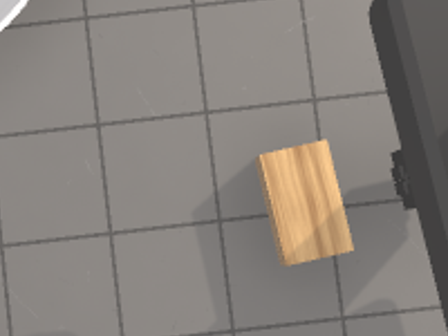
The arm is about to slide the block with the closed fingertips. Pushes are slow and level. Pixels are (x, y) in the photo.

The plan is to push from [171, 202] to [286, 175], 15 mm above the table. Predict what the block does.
It slides, and turns clockwise by about 20° (seen from above).
